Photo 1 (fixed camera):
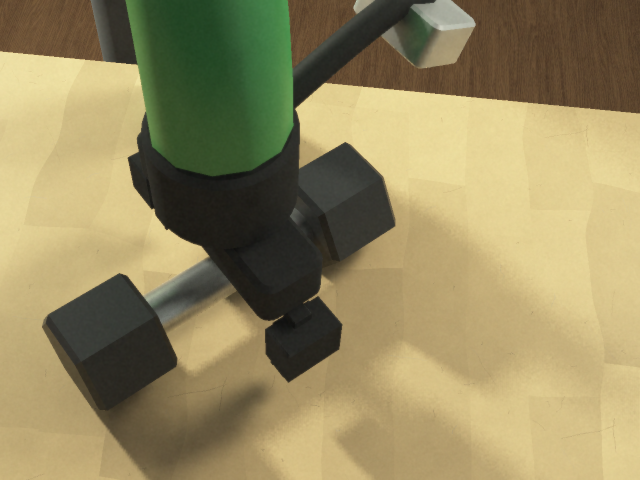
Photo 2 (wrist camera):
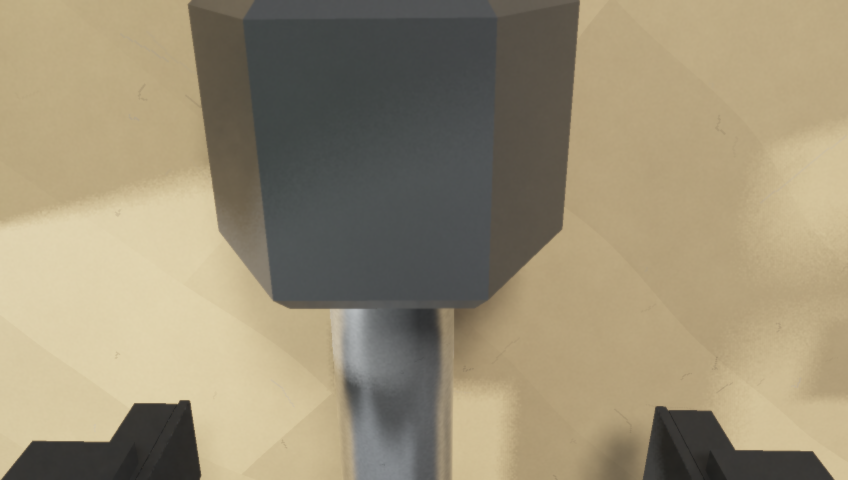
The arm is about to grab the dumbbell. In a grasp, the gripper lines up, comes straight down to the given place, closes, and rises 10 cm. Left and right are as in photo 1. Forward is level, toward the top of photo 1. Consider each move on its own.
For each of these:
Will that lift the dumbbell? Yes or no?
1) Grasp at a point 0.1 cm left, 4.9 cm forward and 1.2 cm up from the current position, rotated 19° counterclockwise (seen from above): No
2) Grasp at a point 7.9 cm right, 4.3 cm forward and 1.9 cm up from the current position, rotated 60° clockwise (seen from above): No
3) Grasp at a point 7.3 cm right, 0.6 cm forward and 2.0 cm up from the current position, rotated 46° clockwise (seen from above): No
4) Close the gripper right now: Yes
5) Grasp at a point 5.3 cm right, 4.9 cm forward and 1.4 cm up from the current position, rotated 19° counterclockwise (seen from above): No
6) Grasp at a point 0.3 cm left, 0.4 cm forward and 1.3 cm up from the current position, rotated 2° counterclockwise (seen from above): No
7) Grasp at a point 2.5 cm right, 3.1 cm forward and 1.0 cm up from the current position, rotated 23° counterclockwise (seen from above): No
